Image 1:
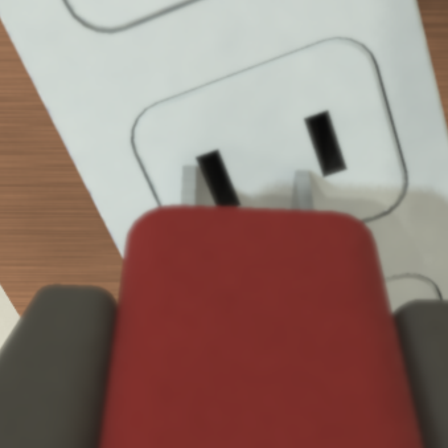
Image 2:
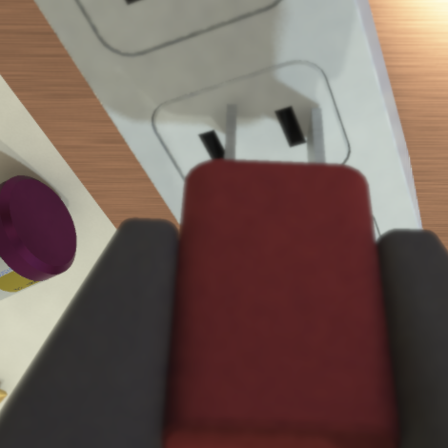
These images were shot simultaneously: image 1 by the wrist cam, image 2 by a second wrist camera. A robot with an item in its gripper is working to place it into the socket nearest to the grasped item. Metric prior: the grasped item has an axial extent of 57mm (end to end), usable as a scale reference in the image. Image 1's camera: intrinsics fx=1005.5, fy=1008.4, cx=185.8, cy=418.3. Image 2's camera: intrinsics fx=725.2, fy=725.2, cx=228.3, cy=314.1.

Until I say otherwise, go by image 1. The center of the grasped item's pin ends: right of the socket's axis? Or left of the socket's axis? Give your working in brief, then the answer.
Tip at (243, 191), socket at (271, 163)
Gap along the axis ≈ 0.2 mm
Pushed straight in, it lands at (243, 191)
Its miss has a component of 29.8 px left
Scale that way ≈ 8.81 px/mm
Offset = 29.8 / 8.81 = 3.4 mm
Answer: left

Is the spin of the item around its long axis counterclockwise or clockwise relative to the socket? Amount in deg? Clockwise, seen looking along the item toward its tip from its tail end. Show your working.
Across its tip, its midline runs from (181, 189) to (305, 194)
Matched to the socket, that would run from (186, 211) to (302, 171)
So it's rolled about 24° clockwise
Answer: 24° clockwise

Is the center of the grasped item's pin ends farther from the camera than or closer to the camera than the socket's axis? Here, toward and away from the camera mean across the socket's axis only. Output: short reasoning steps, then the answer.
Image 1: tip at (243, 191), socket at (271, 163)
Image 2: tip at (272, 121), socket at (252, 138)
Let g be the gap along the axis, d the offset away from image 1's camera, and s the offset to the right in image 1
s ≈ -3.4 mm
In image 1 it looks 2.8 mm out along the axis: 0.46 g + 0.89 d + 0.03 s = 2.8
In image 2 it looks -2.6 mm out along the axis: 0.64 g - 0.77 d + 0.07 s = -2.6
Solving: g = 0.1 mm, d = 3.2 mm
Answer: farther

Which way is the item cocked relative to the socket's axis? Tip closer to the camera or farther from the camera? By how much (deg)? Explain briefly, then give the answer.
If it were straight, the item would be seen about 29° from end-on
It's seen about 29° from end-on
Its tail end leans 29 - 29 = 0°
Answer: 0°

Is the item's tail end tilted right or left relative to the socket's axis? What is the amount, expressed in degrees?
0°
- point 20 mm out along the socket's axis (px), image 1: (280, 260)
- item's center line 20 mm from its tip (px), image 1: (247, 290)
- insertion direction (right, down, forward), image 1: [0.02, -0.66, 0.75]
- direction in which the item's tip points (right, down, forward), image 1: [0.02, -0.66, 0.75]
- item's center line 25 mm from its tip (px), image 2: (274, 241)
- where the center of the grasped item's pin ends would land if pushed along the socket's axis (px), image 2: (272, 120)
